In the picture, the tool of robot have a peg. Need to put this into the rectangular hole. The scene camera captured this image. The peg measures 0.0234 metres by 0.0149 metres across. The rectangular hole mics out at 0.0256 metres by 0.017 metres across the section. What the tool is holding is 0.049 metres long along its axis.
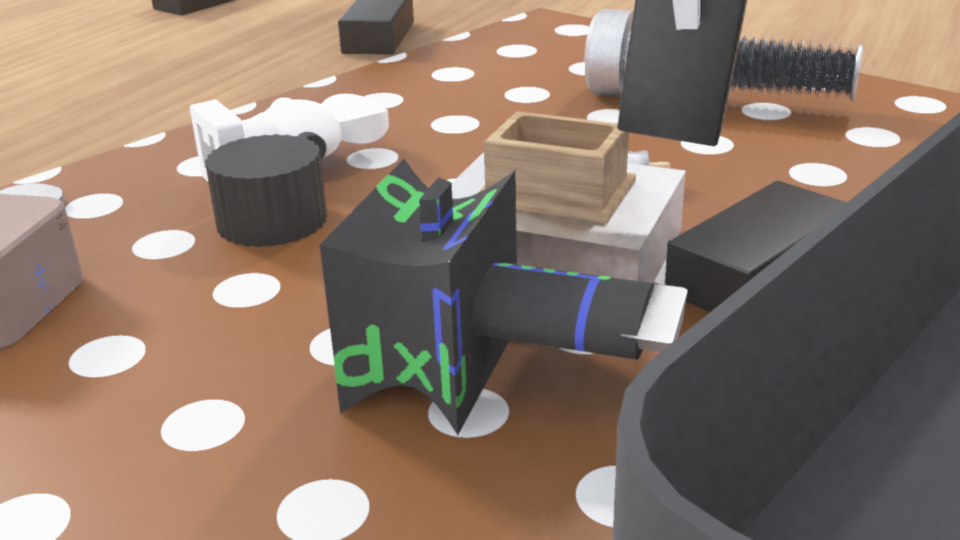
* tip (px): [670, 128]

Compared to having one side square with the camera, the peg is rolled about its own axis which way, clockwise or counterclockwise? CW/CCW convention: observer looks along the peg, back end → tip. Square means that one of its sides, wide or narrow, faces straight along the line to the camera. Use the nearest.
clockwise
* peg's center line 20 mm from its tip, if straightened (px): [675, 45]

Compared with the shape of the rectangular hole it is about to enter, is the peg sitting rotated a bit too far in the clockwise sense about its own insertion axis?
No
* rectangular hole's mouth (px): [557, 132]
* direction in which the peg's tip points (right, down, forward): [-0.07, 0.87, 0.49]
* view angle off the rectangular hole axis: 68°

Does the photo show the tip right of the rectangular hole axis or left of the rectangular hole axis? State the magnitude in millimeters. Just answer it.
right, 27.2 mm

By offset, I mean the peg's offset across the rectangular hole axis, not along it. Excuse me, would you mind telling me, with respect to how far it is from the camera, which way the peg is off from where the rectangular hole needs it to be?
Too near the camera

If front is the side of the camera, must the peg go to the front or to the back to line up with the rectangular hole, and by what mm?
To the back, 9.8 mm.
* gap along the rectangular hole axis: 5.3 mm
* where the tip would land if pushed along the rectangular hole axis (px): [668, 149]
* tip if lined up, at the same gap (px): [557, 112]

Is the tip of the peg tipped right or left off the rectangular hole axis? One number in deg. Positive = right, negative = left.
-6

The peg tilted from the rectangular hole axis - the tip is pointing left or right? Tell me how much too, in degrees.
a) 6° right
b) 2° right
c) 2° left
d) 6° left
d
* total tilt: 6°
